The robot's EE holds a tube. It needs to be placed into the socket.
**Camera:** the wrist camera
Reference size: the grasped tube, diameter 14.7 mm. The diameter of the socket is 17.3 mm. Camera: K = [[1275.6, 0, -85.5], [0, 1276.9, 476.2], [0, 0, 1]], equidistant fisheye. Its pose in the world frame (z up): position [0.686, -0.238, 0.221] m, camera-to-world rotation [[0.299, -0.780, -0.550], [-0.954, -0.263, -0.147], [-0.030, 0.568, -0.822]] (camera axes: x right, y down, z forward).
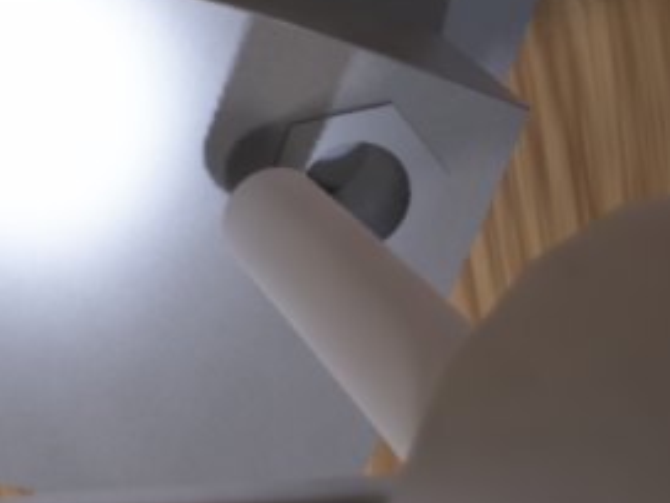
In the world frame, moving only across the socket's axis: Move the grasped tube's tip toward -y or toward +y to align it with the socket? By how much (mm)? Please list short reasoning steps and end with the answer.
Move to the right ≈ 15.3 mm, along [0.30, -0.95, 0.00]
Move toward the bottom of the picture ≈ 1.2 mm, along [-0.95, -0.30, 0.00]
y: 15.3 × -0.95 + 1.2 × -0.3 = -14.9 mm
Final answer: 14.9 mm -y
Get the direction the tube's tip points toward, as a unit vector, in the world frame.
[-0.10, 0.10, -0.99]
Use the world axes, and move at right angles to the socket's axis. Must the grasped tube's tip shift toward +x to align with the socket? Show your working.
Move to the right ≈ 15.3 mm, along [0.30, -0.95, 0.00]
Move toward the bottom of the picture ≈ 1.2 mm, along [-0.95, -0.30, 0.00]
x: 15.3 × 0.3 + 1.2 × -0.95 = 3.4 mm
Final answer: yes
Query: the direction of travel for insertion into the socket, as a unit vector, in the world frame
[0.00, 0.00, -1.00]
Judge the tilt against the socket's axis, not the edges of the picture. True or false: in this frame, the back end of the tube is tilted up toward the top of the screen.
True
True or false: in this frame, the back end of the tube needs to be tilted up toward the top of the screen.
False
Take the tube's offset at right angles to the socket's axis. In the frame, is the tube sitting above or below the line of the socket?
Above
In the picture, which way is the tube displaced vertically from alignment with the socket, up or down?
Up
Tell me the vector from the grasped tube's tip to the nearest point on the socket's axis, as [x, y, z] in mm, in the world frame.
[3.4, -14.9, 0.0]
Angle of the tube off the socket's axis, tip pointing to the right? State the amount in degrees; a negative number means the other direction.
-7
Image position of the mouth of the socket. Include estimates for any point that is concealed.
(354, 197)
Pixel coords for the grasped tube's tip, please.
(274, 219)
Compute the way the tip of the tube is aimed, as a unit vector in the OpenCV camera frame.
[-0.09, -0.51, 0.85]
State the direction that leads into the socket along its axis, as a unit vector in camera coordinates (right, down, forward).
[0.03, -0.57, 0.82]
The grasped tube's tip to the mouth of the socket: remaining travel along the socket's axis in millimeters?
12.9 mm
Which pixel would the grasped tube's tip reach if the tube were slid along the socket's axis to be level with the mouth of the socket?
(254, 184)
